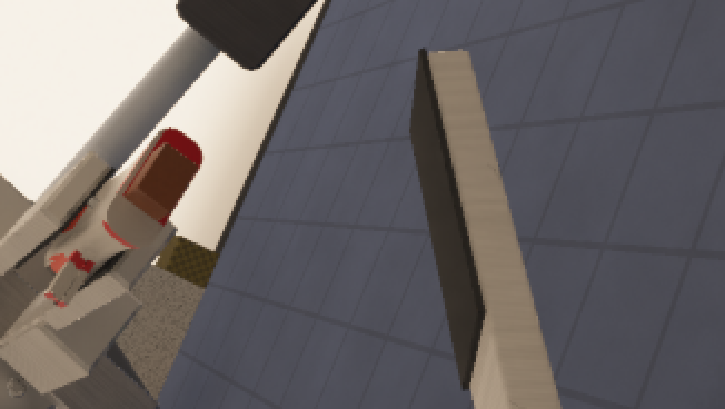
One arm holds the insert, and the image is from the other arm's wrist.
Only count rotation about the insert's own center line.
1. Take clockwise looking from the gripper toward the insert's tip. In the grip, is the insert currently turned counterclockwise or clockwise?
Clockwise
